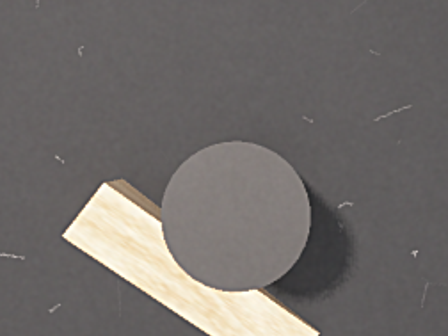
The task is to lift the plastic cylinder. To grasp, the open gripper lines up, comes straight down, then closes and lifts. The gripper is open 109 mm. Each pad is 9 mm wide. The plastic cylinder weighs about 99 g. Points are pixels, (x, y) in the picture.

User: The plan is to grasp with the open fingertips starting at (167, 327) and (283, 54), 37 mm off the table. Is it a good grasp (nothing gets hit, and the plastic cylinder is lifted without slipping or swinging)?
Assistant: Yes
